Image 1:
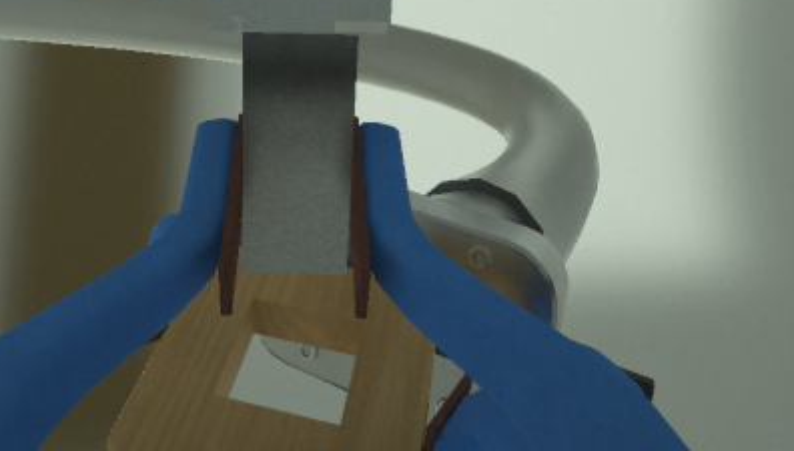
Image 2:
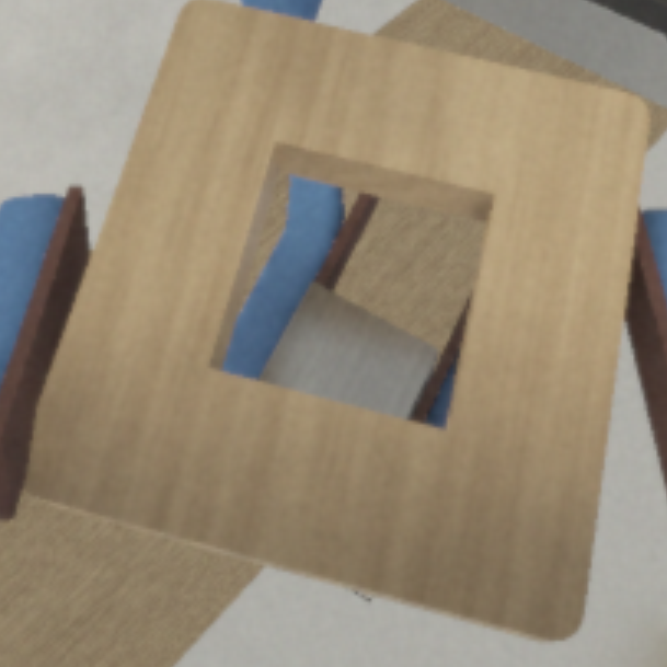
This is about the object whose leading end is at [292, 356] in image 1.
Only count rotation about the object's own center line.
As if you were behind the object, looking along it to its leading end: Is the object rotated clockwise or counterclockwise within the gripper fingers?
clockwise
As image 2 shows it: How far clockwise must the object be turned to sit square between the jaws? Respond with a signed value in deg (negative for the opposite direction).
-13
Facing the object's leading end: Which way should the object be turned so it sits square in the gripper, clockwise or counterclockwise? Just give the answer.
clockwise
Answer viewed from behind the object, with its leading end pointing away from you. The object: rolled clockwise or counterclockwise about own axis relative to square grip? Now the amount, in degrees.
clockwise, 13 degrees
